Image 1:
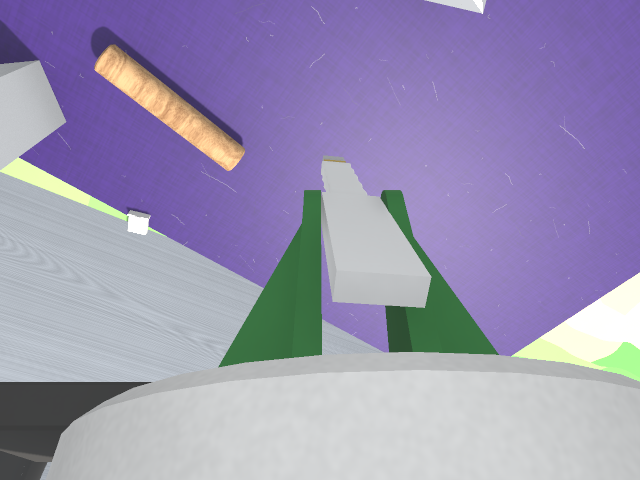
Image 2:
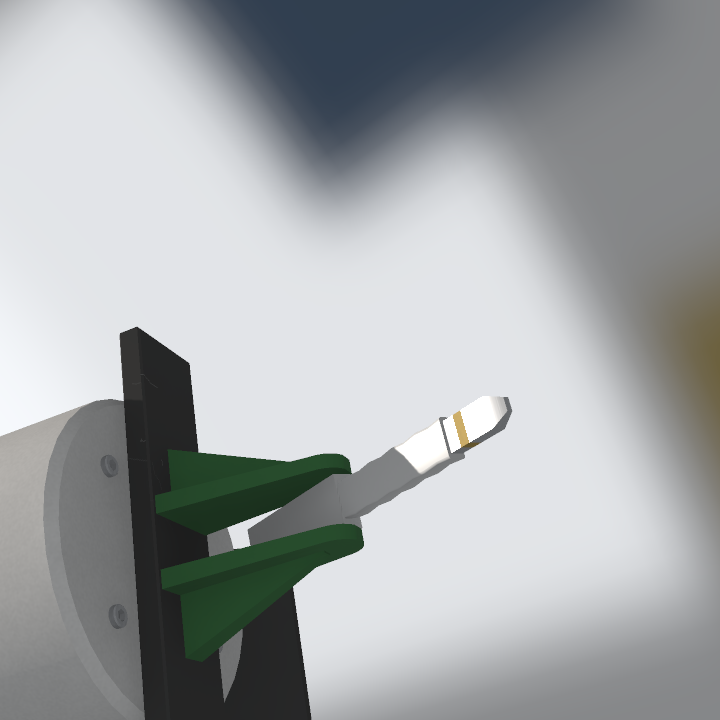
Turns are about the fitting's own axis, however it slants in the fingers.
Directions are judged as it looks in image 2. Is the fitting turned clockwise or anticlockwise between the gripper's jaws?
Anticlockwise
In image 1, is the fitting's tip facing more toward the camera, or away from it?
Away
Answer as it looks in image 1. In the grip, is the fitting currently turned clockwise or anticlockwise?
Clockwise
